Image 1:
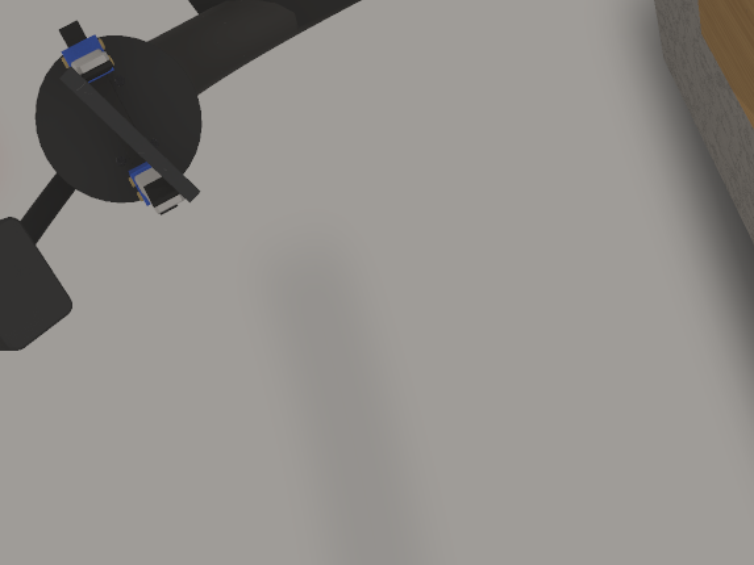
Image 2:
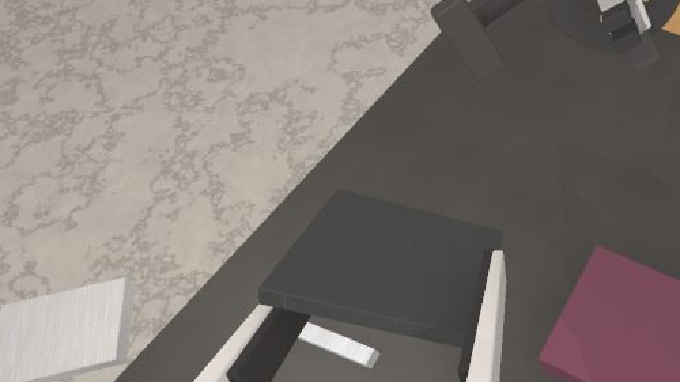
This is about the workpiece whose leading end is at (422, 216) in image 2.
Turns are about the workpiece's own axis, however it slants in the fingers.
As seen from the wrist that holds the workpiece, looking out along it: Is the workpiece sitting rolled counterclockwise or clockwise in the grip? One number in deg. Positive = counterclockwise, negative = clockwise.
-18.1
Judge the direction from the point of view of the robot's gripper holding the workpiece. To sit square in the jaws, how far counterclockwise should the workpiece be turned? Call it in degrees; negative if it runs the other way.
18.1
